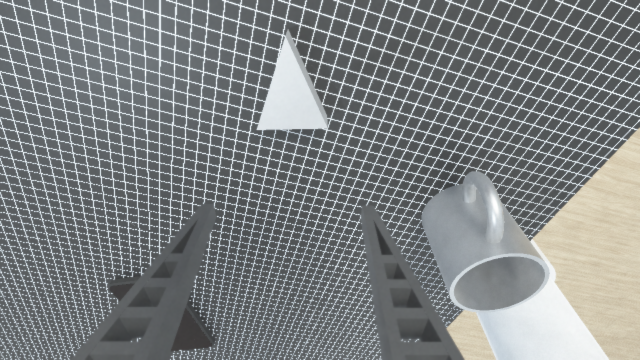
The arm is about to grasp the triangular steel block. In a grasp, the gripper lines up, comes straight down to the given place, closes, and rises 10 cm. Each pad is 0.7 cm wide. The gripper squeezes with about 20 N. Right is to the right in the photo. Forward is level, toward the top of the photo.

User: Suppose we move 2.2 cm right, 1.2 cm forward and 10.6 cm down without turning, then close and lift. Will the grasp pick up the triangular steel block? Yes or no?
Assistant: No

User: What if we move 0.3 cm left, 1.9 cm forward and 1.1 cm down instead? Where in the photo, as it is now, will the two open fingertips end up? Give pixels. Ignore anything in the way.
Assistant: (204, 158) and (354, 160)

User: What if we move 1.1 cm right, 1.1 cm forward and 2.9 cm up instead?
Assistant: (219, 243) and (407, 244)

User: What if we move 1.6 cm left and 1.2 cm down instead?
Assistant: (186, 192) and (323, 194)

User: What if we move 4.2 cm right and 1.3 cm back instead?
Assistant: (315, 231) and (453, 232)

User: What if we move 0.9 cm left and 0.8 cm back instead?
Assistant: (197, 224) and (339, 225)

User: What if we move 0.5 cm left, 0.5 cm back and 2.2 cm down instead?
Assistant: (218, 189) and (346, 190)

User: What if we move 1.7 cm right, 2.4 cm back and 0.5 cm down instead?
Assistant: (262, 240) and (391, 242)

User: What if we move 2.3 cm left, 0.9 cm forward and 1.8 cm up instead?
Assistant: (132, 224) and (305, 226)
